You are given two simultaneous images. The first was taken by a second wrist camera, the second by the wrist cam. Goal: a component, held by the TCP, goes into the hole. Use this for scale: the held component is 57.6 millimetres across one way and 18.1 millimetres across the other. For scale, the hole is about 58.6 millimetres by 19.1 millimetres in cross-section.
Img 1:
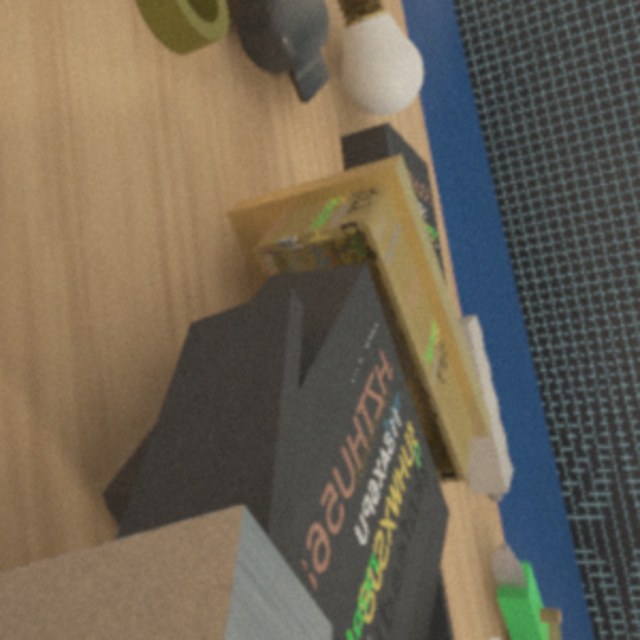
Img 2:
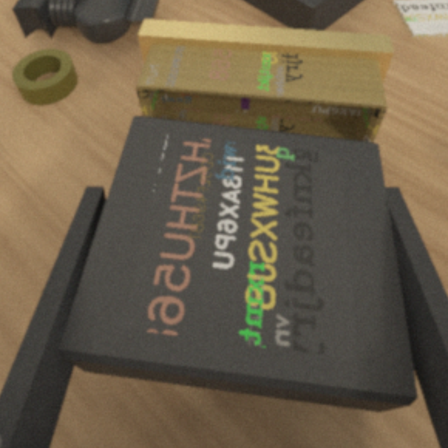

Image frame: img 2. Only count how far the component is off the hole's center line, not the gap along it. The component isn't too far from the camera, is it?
No, it isn't.

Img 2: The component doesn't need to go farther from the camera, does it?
Yes, it does.

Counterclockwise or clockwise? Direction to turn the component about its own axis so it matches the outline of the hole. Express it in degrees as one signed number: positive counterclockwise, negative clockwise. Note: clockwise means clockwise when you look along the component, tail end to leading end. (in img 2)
3

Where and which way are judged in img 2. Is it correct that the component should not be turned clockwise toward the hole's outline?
Yes

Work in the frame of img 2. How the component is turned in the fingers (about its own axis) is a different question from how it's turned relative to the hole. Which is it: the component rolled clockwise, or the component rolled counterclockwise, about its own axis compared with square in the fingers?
Clockwise

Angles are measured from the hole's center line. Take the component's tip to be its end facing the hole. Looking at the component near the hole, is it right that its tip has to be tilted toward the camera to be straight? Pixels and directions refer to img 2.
No

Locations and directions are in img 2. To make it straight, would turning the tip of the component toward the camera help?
No
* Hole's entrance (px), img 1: (365, 371)
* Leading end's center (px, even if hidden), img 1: (367, 397)
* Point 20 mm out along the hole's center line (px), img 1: (340, 445)
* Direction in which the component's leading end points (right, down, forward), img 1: [0.33, -0.48, 0.81]
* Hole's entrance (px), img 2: (256, 124)
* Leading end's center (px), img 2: (251, 146)
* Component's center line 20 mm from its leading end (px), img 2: (245, 226)
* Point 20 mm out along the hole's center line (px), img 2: (251, 192)
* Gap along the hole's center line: 9 mm
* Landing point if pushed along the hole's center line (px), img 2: (254, 117)
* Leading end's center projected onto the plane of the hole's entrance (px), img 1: (377, 366)
